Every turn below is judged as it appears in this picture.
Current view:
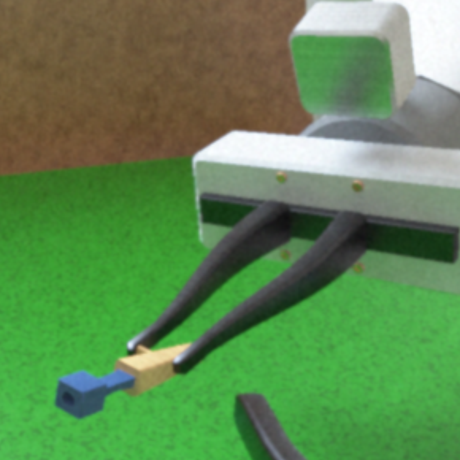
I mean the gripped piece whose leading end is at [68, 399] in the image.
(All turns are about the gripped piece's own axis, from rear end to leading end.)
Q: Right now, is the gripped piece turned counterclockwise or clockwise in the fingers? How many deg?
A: Clockwise, 8 deg
